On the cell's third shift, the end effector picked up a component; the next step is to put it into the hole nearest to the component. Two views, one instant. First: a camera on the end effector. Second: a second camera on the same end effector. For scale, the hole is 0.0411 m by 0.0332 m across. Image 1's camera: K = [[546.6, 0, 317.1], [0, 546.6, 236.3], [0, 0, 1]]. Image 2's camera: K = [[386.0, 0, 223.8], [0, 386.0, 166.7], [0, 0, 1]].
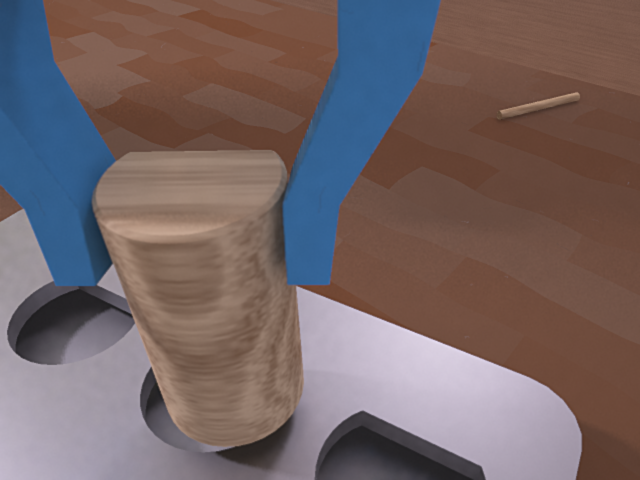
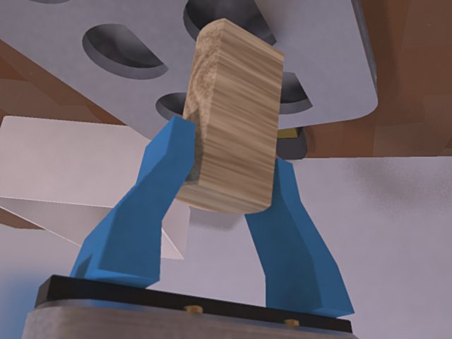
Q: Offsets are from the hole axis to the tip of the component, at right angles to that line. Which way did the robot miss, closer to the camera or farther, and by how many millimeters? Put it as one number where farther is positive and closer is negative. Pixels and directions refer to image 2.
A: +7.1 mm
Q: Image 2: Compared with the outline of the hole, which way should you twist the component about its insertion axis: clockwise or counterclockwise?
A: Twist it clockwise.
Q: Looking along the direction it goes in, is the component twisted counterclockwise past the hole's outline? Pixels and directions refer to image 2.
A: Yes.
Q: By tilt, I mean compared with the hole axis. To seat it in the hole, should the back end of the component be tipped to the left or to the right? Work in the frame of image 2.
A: right
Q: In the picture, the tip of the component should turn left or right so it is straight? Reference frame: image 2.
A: left
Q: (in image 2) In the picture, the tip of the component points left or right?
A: right
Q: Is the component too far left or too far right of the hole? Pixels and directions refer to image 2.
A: right
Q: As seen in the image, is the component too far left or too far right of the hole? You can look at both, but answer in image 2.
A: Too far right
